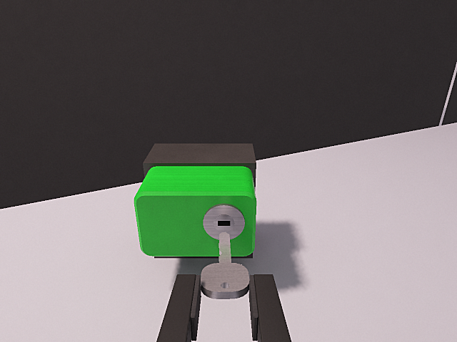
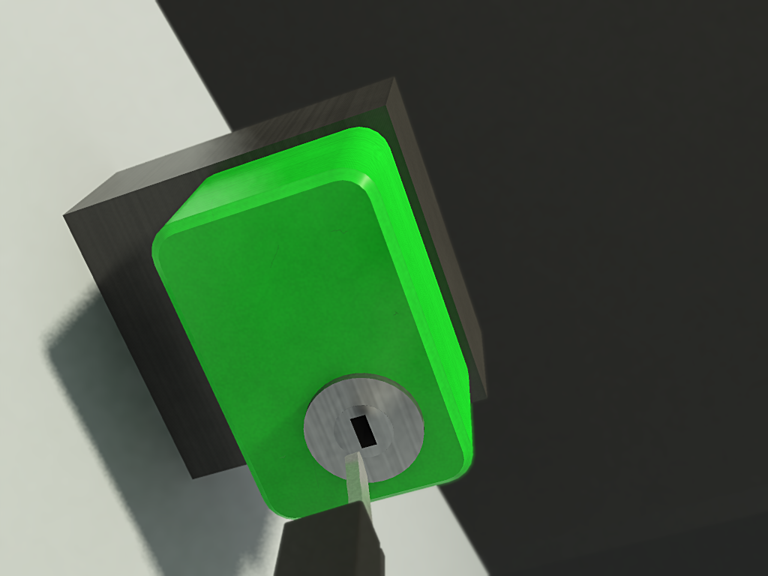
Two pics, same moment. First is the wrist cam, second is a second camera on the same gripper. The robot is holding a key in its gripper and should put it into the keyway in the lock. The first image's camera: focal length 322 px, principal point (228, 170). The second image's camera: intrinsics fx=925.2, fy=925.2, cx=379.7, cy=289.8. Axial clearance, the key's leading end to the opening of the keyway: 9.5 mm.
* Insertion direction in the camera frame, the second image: [0.06, -0.38, 0.92]
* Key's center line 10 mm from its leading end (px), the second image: (357, 485)
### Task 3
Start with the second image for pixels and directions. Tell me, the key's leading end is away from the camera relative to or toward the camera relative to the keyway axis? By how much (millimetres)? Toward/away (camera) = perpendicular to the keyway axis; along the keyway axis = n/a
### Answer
Away, 0.5 mm
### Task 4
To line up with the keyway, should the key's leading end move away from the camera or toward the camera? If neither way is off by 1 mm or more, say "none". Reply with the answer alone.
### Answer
none
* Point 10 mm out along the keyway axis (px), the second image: (359, 457)
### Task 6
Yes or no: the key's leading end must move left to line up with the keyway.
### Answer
No
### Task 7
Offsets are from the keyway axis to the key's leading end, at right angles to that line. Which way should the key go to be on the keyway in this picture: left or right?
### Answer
right
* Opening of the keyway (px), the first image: (223, 223)
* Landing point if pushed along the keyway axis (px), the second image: (358, 432)
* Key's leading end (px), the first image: (223, 234)
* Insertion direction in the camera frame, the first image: [0.00, -0.42, 0.91]
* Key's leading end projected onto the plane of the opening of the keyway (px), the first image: (223, 224)
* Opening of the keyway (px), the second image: (363, 431)
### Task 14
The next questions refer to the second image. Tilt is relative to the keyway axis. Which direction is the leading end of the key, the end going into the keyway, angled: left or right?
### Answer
left
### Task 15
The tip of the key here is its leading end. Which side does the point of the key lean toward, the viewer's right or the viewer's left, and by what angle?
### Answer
The viewer's left, 8°
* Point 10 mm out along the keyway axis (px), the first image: (223, 233)
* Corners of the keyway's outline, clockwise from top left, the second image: (349, 418), (365, 414), (377, 444), (361, 448)
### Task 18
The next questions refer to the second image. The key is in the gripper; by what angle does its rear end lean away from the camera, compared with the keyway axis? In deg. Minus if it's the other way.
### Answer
-2
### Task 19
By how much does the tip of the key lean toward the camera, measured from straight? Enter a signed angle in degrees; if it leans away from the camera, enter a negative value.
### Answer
-2°
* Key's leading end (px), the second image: (354, 457)
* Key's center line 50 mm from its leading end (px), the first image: (225, 289)
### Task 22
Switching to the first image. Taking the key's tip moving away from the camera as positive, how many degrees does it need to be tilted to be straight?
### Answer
-8°
